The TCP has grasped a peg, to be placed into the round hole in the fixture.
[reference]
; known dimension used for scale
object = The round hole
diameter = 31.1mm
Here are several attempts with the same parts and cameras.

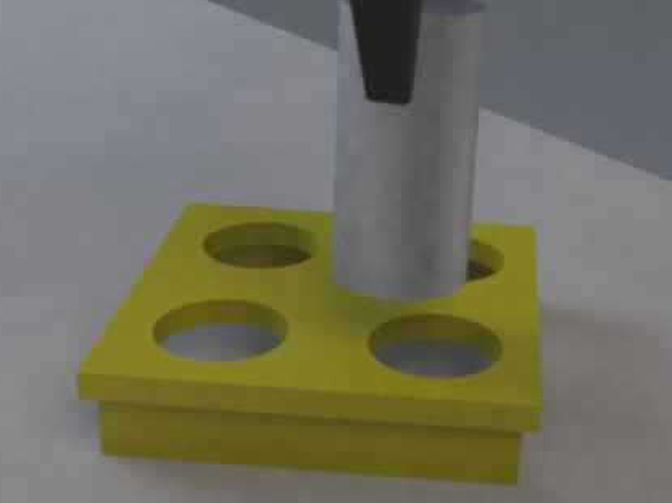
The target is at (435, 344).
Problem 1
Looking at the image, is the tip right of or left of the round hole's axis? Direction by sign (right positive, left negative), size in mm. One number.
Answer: -9.1

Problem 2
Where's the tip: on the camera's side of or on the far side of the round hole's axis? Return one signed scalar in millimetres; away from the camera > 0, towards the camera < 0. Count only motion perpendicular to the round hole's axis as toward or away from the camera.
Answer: 5.3
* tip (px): (398, 274)
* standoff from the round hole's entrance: 14.7 mm

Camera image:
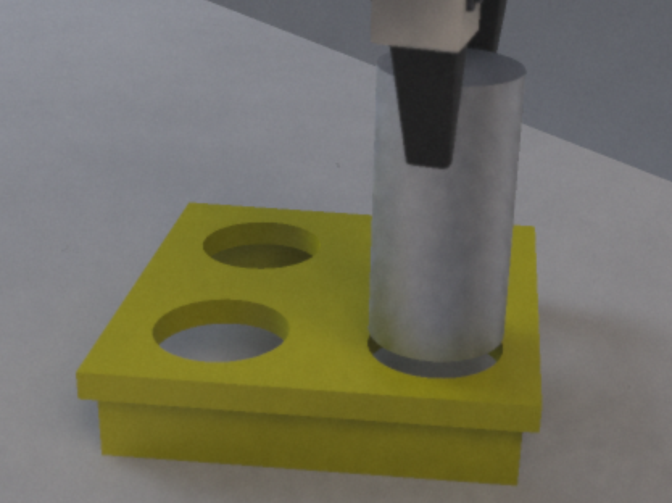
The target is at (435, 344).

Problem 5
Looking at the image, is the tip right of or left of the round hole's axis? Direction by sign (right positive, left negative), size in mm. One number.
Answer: 0.0

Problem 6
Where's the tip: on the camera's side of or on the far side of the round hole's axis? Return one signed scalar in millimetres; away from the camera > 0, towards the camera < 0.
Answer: 0.0
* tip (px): (436, 328)
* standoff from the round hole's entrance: 4.1 mm

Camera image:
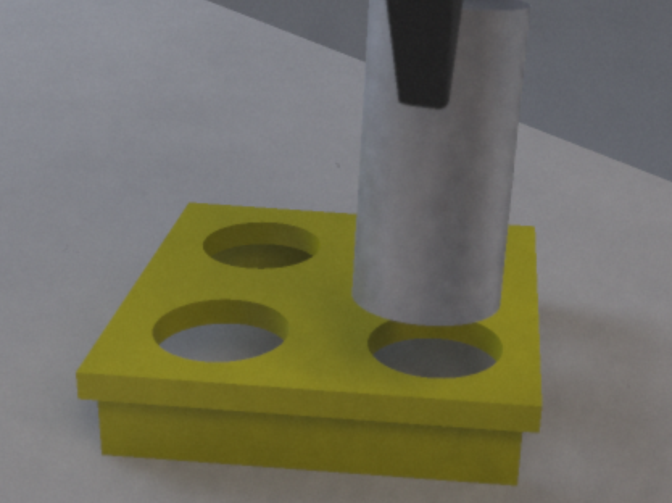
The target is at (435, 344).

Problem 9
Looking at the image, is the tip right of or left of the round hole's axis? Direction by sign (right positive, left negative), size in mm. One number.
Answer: -2.6

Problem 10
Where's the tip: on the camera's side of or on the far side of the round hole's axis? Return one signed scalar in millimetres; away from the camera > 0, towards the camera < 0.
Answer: -18.5
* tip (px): (426, 297)
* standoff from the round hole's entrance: 20.8 mm

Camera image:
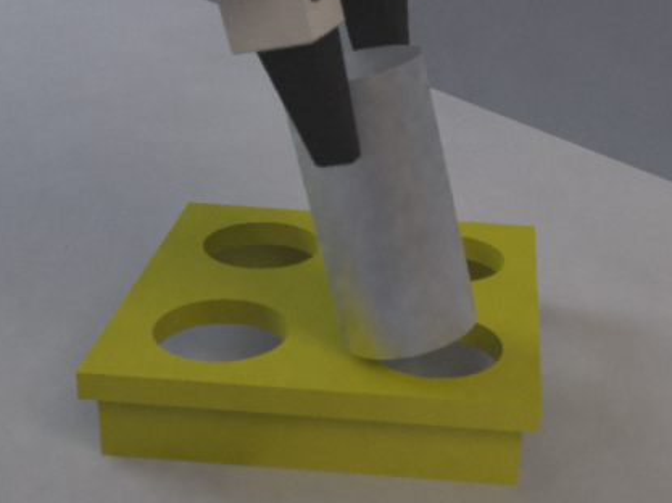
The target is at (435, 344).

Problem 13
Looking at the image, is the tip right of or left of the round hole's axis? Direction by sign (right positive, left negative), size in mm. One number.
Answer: -5.8

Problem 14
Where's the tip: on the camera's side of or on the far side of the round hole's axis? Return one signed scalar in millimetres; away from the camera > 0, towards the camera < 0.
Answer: -0.3
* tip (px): (410, 327)
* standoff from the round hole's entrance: 4.1 mm

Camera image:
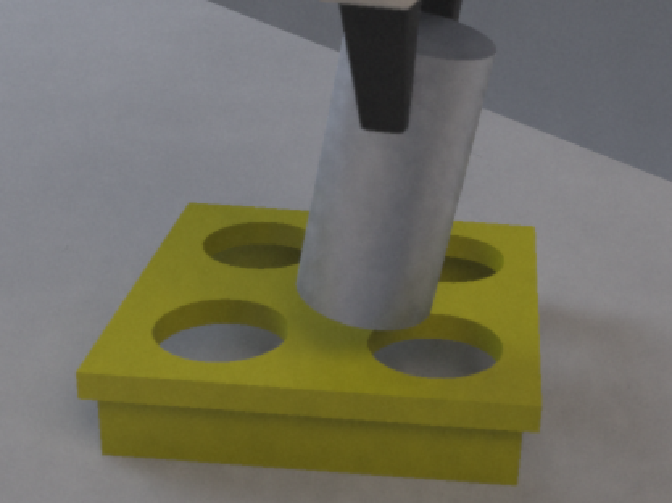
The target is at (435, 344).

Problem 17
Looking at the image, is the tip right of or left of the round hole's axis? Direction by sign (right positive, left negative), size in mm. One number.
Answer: -16.6

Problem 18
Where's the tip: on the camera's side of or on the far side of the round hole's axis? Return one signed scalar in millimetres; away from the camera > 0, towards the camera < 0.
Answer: -0.4
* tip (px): (364, 293)
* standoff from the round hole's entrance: 12.3 mm
